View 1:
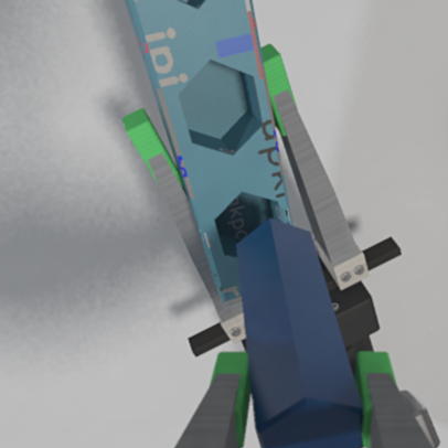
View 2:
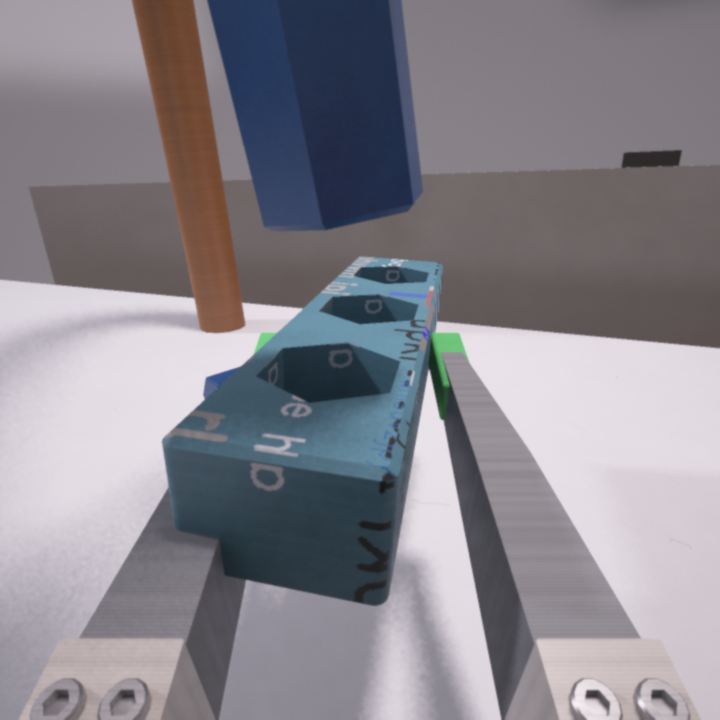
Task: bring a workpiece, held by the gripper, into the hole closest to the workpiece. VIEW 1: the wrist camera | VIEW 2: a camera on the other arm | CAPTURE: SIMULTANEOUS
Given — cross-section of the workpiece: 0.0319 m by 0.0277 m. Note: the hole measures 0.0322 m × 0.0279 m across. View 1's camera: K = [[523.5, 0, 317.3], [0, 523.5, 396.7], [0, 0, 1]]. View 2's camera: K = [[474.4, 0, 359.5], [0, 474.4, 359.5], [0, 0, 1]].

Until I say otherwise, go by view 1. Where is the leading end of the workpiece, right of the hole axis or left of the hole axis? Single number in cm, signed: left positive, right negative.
-0.2
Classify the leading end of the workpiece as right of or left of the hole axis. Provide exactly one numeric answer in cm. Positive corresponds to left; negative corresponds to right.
-0.2
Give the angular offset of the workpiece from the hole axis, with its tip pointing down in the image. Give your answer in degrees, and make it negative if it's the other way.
-5
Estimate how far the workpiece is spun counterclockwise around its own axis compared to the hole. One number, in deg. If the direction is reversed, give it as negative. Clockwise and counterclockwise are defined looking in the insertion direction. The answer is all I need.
-1
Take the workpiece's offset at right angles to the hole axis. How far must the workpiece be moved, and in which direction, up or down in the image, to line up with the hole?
2 mm down
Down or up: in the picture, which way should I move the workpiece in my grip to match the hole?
down
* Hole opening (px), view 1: (250, 228)
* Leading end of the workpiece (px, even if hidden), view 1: (276, 255)
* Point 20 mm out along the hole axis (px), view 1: (263, 248)
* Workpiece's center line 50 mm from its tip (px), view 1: (293, 339)
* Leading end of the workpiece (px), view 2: (347, 215)
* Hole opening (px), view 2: (331, 368)
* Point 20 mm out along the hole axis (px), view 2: (332, 276)
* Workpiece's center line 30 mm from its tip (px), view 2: (314, 29)
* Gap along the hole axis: 3.2 cm
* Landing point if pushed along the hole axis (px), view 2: (343, 366)
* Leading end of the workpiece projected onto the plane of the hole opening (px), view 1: (254, 223)
